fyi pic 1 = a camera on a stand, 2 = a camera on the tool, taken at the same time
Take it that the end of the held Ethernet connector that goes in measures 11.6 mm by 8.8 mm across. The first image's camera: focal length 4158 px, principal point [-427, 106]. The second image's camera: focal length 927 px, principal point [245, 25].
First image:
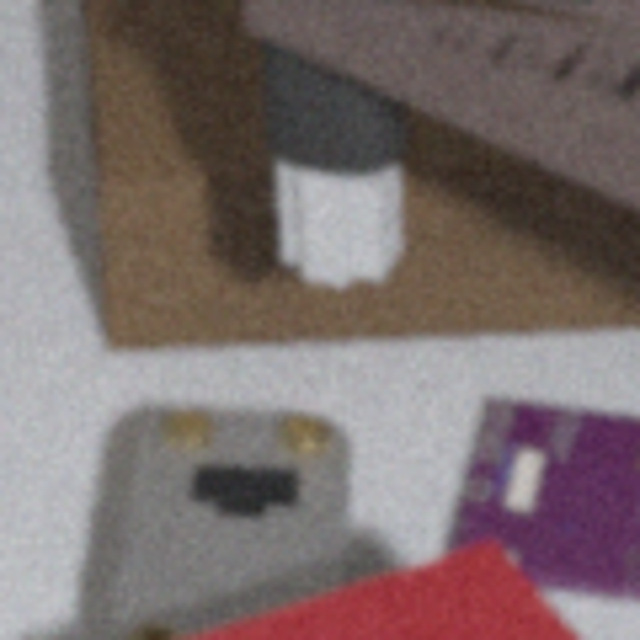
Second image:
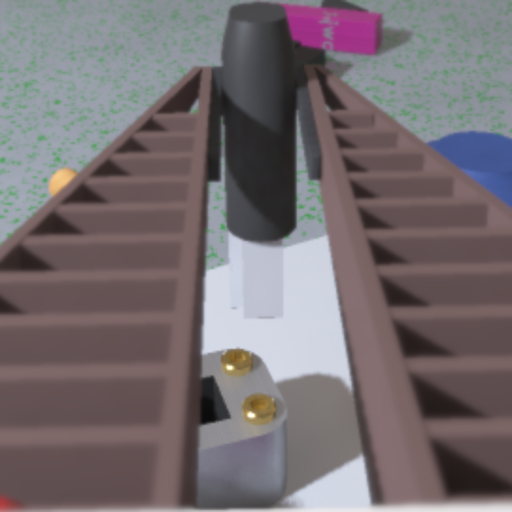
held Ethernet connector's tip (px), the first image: [343, 256]
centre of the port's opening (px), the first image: [244, 485]
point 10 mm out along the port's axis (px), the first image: [244, 417]
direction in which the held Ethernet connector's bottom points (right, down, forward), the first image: [0.14, 0.83, 0.54]
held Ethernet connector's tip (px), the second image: [262, 299]
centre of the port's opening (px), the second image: [203, 400]
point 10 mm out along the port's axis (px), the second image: [202, 356]
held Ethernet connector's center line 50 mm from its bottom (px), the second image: [257, 17]
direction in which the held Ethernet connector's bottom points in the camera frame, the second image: [0.02, 0.96, 0.28]
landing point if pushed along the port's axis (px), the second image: [263, 429]
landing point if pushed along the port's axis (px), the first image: [342, 446]
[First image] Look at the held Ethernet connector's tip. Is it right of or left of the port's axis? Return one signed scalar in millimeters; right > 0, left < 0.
11
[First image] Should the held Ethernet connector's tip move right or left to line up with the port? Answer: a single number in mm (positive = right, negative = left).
-11
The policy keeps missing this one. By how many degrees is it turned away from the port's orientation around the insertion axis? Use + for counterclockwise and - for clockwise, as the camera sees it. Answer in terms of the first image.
-17°
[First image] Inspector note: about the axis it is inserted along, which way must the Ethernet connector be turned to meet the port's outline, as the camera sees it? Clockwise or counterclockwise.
counterclockwise
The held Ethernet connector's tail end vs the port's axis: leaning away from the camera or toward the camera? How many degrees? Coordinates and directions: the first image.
0°
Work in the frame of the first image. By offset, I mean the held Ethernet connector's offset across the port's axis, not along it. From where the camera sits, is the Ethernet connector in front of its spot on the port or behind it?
behind
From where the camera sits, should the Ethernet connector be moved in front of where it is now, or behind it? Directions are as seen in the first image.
in front
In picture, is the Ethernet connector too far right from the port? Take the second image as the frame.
Yes
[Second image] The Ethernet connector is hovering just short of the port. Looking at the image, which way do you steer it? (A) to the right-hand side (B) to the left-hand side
B
